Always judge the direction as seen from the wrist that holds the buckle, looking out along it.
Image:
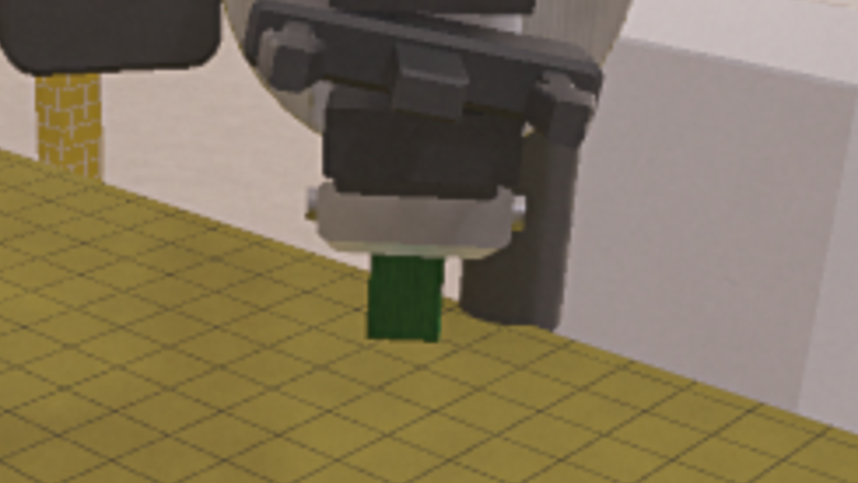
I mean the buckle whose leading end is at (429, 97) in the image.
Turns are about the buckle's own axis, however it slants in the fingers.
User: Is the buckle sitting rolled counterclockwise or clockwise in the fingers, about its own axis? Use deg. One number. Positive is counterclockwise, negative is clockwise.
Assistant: 9
